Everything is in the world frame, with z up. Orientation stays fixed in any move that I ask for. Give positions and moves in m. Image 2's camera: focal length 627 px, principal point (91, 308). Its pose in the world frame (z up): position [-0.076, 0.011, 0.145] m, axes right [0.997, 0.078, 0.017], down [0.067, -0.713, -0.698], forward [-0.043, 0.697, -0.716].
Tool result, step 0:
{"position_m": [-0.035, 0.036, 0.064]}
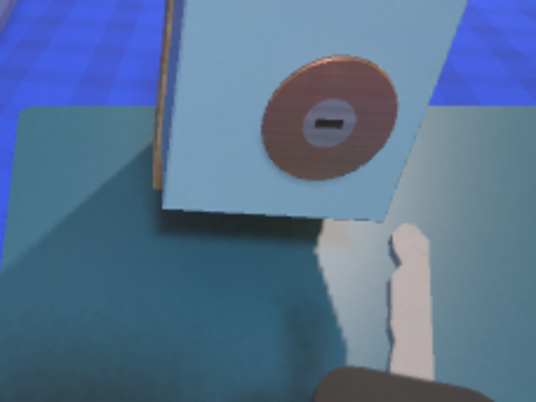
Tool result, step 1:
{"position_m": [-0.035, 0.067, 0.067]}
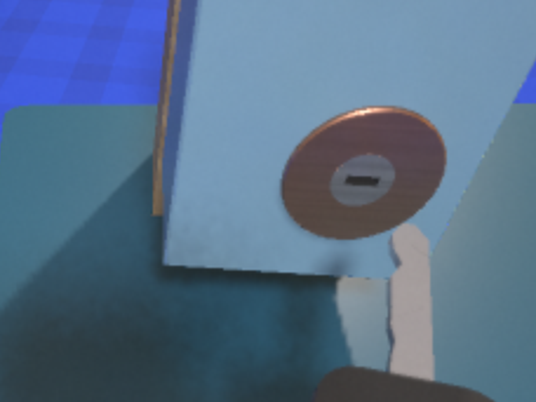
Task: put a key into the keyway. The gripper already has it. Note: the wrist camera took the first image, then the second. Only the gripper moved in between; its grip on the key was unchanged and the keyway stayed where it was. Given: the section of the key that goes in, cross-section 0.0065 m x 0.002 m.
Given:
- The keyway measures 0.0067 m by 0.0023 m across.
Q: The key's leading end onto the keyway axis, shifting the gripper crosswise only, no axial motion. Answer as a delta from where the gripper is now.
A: [-0.002, 0.000, -0.004]
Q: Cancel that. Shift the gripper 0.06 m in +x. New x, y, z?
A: [0.025, 0.067, 0.067]
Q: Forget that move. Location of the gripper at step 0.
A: [-0.035, 0.036, 0.064]
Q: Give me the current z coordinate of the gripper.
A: 0.067
